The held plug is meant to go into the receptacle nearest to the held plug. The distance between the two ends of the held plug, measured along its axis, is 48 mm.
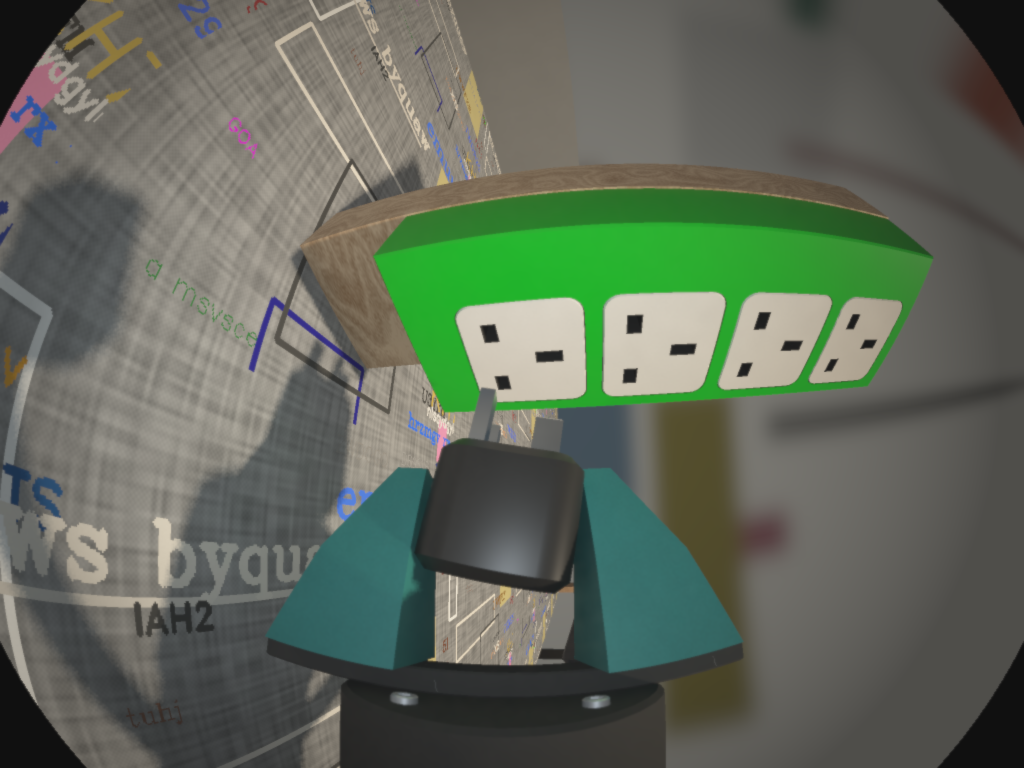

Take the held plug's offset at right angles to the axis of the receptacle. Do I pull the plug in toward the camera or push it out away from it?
Pull it in toward the camera, 5.4 mm.

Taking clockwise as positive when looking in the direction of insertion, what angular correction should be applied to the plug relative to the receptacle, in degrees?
-10°

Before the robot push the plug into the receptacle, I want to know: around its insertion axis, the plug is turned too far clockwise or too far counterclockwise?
Too far clockwise

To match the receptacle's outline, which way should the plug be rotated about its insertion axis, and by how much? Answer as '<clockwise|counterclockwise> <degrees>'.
counterclockwise 10

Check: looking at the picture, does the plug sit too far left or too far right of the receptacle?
Too far right

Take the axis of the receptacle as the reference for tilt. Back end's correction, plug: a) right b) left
a

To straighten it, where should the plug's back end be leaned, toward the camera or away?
It should be leaned toward the camera.

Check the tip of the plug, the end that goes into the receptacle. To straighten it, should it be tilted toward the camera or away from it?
Away from it
